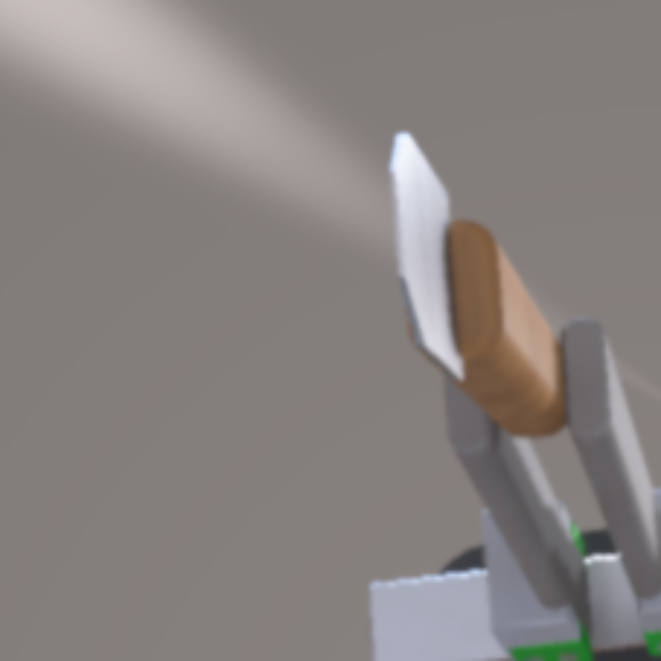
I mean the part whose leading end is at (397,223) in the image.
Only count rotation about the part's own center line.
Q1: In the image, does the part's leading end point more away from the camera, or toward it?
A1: toward

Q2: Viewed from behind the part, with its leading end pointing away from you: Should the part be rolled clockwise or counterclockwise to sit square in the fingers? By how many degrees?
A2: clockwise, 2°
